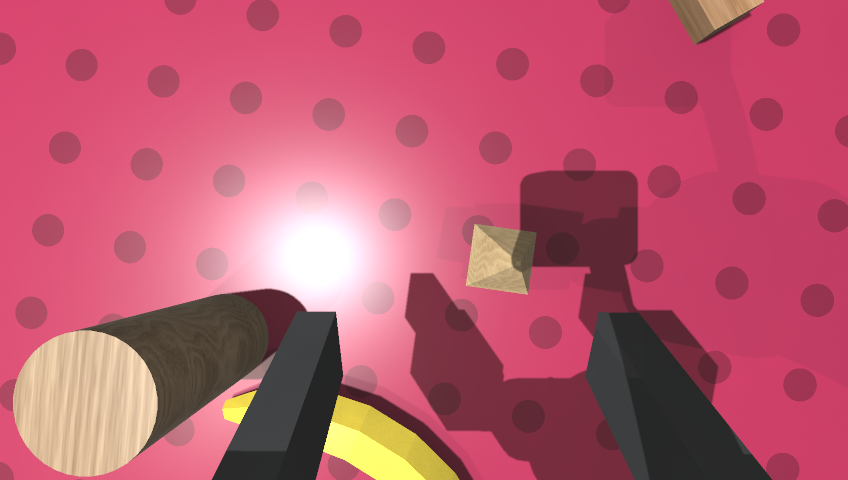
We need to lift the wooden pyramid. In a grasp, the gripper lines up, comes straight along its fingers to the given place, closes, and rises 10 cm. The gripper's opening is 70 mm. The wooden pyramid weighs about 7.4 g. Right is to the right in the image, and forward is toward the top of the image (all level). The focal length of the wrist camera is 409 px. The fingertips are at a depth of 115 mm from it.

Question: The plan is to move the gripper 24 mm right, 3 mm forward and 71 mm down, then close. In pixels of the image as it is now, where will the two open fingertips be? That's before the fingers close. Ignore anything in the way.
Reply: (427, 295) and (582, 295)

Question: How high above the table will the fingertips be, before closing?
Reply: 13 mm

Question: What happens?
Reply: It slips out as the fingers close.

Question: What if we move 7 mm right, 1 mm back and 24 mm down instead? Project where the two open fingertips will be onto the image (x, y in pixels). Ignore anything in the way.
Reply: (377, 327) and (584, 328)

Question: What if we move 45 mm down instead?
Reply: (365, 313) and (544, 313)
